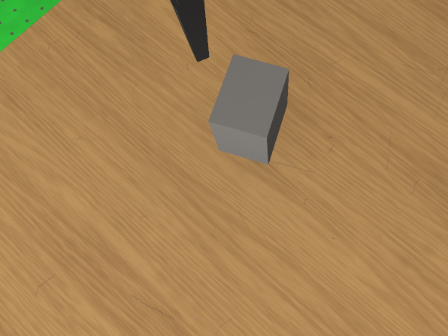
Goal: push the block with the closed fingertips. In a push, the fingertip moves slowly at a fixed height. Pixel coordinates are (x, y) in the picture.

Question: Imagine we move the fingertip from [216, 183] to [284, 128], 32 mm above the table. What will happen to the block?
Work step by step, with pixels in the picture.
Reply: In the picture, it goes mostly right.
The center of mass is at [251, 112]. Projected to the push's height, it's at [250, 105].
The push's line passes below the center of mass.
Pushing right, below the center of mass, turns it counterclockwise.
Answer: It slides, and turns counterclockwise by about 40° (seen from above).
